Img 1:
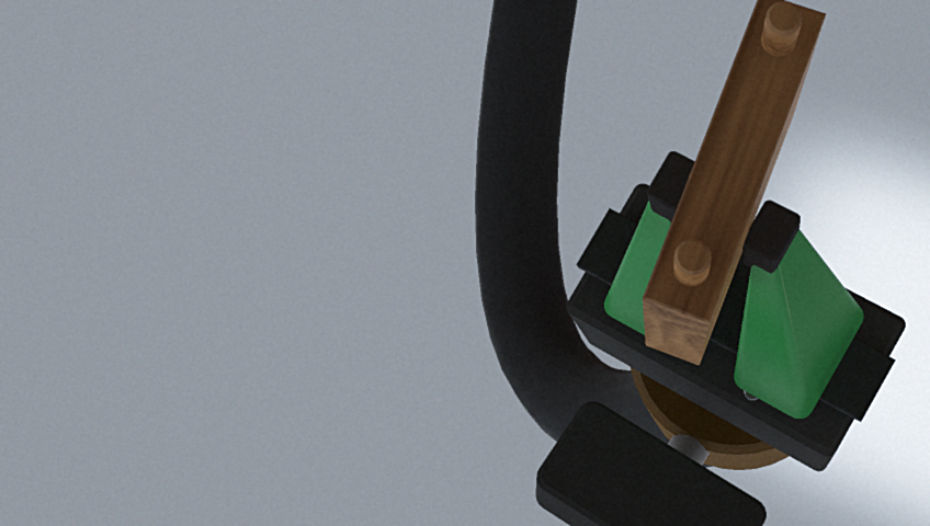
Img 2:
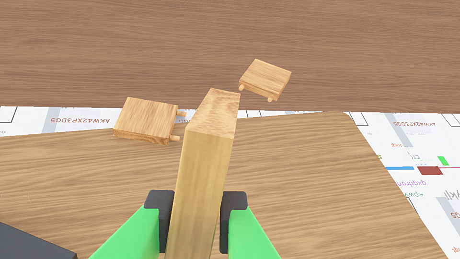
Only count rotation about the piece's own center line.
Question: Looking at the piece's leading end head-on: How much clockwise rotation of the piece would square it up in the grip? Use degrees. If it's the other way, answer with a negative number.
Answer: 9

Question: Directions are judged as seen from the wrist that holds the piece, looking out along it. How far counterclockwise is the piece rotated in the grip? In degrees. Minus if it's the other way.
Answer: -9
